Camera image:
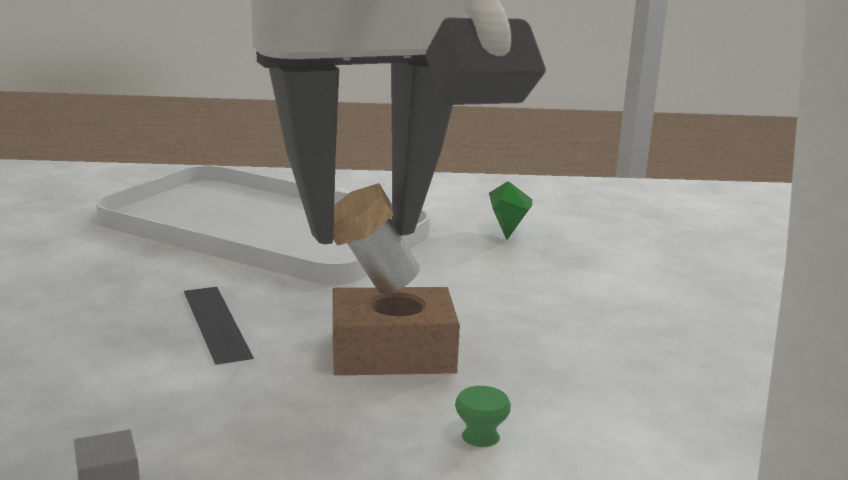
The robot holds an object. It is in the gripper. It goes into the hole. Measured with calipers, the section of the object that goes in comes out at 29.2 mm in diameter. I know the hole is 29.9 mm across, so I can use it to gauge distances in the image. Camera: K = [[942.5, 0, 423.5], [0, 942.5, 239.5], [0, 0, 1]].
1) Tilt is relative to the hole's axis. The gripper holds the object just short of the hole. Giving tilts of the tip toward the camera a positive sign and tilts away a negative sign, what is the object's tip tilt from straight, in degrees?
-6°
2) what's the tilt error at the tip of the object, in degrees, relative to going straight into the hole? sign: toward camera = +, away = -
-6°
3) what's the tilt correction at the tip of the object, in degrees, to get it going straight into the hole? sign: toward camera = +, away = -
+6°
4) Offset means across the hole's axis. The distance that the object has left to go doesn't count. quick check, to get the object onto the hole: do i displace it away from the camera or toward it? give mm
toward the camera, 7.5 mm
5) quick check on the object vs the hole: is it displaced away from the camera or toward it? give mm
away from the camera, 7.5 mm
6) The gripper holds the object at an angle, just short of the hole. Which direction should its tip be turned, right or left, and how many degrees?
Left, 30 degrees
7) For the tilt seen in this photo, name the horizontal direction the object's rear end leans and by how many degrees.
Left, 30°
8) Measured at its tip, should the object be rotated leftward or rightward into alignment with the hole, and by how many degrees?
Leftward, 30°
